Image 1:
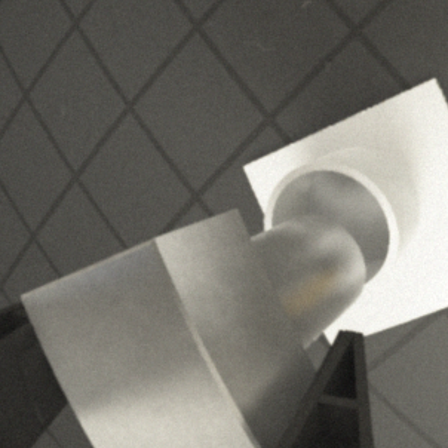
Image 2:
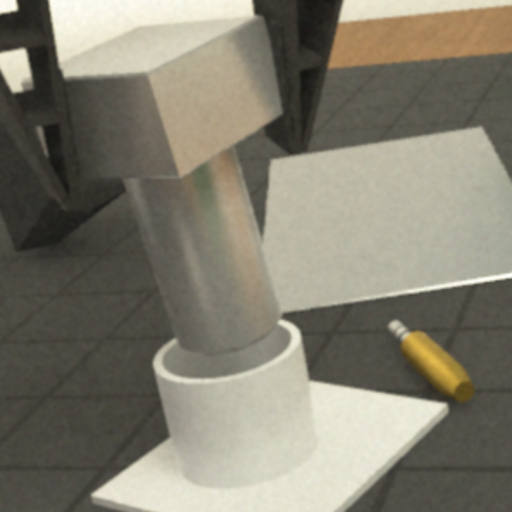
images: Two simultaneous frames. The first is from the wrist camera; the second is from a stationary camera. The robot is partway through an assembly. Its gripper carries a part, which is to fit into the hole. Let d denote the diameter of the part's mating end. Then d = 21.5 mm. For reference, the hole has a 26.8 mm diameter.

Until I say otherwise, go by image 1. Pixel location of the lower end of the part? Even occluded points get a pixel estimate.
(320, 263)

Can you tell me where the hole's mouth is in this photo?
(328, 232)

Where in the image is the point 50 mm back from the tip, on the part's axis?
(170, 361)

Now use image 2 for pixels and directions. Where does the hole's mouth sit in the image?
(227, 348)

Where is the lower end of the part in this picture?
(232, 332)

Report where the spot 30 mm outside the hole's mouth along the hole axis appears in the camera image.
(198, 210)

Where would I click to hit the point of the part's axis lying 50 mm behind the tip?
(157, 94)

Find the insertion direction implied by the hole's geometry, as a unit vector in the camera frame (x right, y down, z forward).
[0.14, 0.92, 0.36]

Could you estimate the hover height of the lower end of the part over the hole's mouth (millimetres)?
5 mm

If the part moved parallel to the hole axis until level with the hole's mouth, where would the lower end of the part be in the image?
(236, 356)

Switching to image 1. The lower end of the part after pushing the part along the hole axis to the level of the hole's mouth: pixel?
(328, 256)

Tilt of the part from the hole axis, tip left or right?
Right

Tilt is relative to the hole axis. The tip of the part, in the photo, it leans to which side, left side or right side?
right

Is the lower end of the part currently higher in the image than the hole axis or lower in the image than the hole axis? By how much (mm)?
Lower, 5 mm

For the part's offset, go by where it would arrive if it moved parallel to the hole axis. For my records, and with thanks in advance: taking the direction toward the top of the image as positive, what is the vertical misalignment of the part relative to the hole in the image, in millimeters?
-5 mm

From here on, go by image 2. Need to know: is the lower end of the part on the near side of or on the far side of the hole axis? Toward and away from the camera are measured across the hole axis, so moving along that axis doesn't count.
Near side

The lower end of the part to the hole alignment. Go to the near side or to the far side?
Far side
